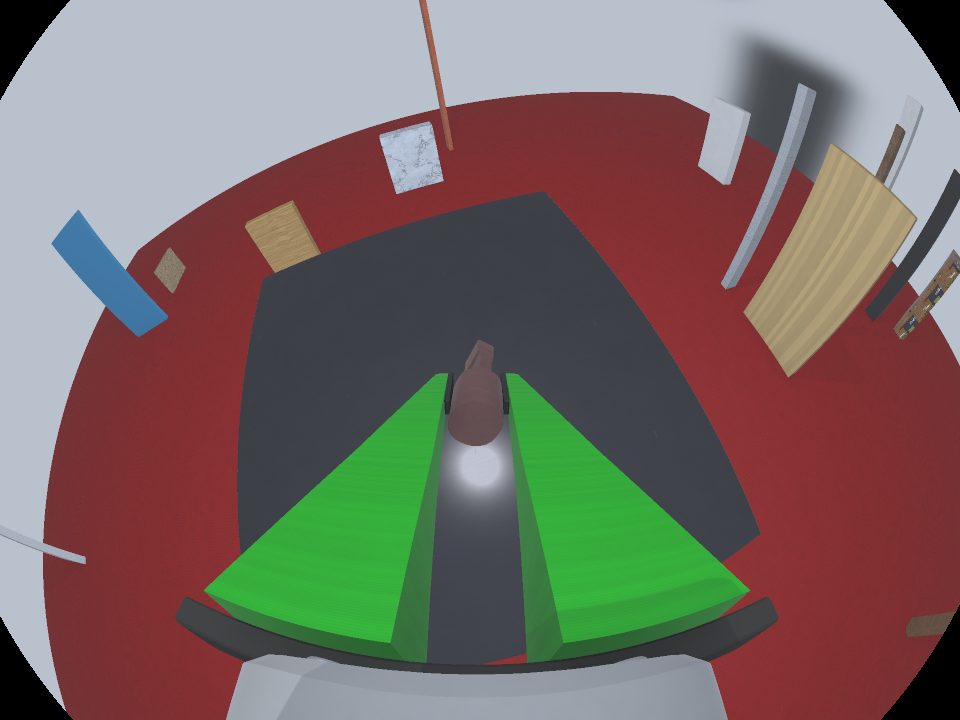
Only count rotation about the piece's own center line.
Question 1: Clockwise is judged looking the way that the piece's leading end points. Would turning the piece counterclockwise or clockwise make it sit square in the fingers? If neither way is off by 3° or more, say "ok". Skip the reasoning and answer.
Counterclockwise
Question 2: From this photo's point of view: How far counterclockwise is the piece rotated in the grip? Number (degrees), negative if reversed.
-26
